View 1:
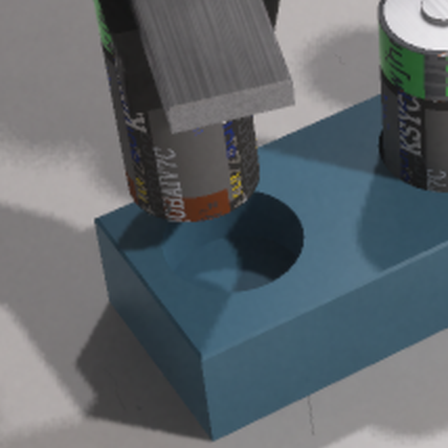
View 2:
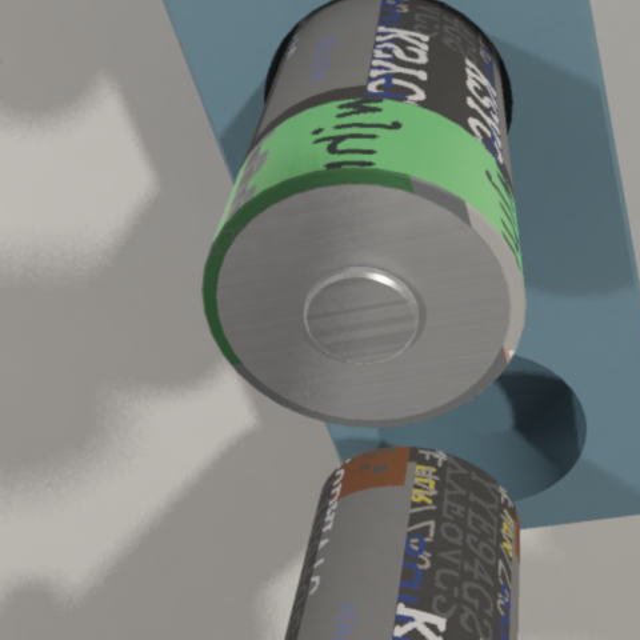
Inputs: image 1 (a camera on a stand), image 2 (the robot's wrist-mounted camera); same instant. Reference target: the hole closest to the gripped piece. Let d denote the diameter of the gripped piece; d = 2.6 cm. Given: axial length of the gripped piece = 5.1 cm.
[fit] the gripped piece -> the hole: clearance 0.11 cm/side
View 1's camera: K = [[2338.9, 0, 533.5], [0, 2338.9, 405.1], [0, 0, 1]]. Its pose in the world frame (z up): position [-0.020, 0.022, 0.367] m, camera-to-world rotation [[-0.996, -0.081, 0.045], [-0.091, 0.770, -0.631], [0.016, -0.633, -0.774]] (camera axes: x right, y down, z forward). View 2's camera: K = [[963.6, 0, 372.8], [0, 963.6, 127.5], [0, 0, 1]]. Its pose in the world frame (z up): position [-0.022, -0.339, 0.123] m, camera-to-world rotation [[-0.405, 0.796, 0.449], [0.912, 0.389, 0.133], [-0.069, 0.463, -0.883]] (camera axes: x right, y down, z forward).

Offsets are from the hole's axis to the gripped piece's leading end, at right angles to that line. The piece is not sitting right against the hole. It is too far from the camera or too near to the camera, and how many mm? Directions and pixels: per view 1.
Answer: Too far from the camera, by 7 mm.
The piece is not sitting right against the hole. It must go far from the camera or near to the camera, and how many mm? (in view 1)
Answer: Near to the camera, by 7 mm.
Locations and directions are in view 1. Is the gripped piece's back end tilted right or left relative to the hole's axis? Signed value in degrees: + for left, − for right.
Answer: +1
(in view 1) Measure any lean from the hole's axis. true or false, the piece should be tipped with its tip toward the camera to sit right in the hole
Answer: false
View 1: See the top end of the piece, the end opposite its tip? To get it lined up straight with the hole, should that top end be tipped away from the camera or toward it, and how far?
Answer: Toward the camera, 5 degrees.
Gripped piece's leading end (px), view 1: (194, 179)
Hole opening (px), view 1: (233, 240)
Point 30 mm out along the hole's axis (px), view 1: (220, 131)
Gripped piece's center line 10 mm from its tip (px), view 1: (188, 140)
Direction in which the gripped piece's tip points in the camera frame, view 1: [0.02, 0.69, 0.73]
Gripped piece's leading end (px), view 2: (418, 518)
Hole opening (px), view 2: (481, 431)
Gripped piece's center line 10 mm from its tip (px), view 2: (409, 586)
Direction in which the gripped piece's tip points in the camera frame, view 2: [0.15, -0.46, 0.87]
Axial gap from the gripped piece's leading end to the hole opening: 11 mm
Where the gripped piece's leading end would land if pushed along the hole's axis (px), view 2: (420, 454)
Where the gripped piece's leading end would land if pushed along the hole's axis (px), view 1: (199, 217)
